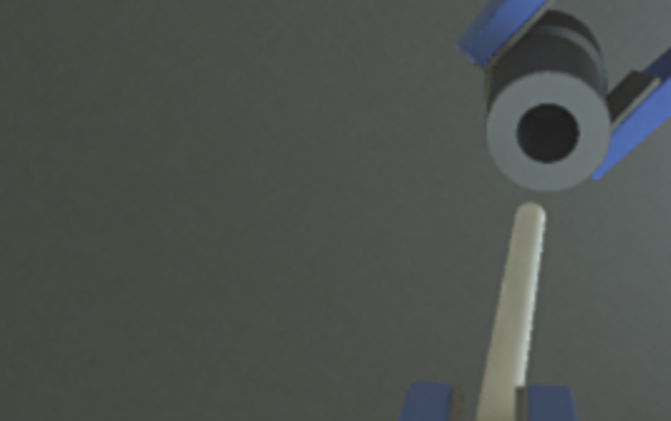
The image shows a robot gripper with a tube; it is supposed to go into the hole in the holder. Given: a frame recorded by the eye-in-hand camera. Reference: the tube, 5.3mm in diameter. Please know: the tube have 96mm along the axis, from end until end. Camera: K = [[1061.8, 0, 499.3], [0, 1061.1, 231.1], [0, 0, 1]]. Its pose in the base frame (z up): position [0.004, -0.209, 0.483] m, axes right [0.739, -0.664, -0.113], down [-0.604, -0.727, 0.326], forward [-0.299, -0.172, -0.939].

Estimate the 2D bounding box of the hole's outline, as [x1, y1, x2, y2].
[516, 102, 579, 163]

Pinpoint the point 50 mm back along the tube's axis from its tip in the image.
(509,346)

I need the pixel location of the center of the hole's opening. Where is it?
(547,133)

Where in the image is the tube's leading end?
(530,216)

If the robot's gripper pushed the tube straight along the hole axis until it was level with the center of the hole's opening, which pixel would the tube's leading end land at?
(530,187)

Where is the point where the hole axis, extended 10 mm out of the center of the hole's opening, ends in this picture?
(548,150)

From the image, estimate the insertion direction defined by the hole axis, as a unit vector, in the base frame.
[-0.02, 0.11, -0.99]

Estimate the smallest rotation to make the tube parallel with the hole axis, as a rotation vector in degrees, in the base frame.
[3, 2, 0]

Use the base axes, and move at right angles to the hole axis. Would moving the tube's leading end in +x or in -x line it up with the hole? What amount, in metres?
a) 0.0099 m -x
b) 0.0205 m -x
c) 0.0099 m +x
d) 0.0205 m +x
c

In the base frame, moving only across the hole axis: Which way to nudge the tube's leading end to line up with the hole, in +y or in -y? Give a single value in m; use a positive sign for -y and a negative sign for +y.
-0.0060

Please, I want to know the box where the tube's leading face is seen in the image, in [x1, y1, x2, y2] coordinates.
[516, 203, 544, 229]

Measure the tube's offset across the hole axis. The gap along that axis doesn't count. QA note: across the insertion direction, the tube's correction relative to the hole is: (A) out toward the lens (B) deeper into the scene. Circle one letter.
A

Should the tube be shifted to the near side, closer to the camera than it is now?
Yes

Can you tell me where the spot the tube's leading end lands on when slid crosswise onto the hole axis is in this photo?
(549,159)

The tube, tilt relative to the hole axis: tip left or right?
Right

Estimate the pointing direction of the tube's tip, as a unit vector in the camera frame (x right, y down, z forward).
[0.09, -0.38, 0.92]

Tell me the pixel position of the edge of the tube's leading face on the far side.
(530,229)
